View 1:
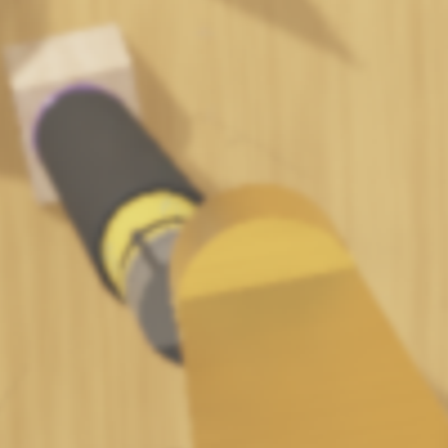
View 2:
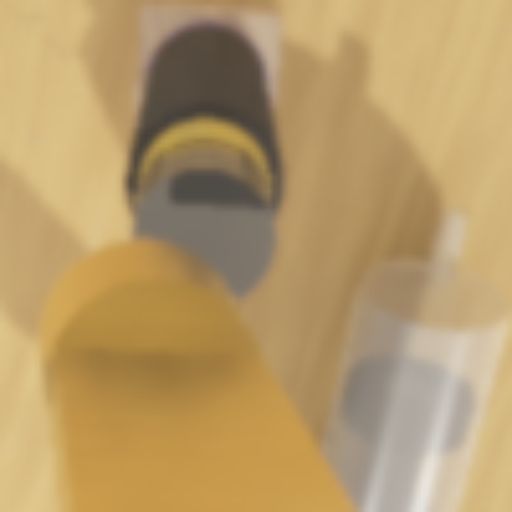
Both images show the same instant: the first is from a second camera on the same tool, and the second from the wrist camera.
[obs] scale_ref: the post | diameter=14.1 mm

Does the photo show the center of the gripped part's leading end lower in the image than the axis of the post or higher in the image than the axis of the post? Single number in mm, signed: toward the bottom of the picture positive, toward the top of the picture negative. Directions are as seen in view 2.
6.8
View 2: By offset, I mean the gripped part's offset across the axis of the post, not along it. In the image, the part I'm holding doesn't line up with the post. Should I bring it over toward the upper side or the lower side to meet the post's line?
upper
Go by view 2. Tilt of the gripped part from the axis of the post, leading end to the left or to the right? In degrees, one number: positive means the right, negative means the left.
-7
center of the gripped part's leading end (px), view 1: (257, 268)
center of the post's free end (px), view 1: (200, 310)
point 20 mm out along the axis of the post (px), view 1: (235, 363)
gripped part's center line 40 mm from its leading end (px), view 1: (300, 397)
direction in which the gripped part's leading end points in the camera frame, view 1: [0.00, -0.30, 0.95]
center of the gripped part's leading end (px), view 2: (138, 337)
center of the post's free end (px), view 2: (202, 239)
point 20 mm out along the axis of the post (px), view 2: (201, 287)
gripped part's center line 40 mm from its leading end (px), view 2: (187, 480)
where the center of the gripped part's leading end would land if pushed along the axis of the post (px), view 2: (143, 305)
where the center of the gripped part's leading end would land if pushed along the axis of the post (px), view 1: (234, 241)
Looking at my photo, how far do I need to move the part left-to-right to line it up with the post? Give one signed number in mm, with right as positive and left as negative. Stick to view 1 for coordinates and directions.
-3.8 mm
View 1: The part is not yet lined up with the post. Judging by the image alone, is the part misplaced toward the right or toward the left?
Toward the right
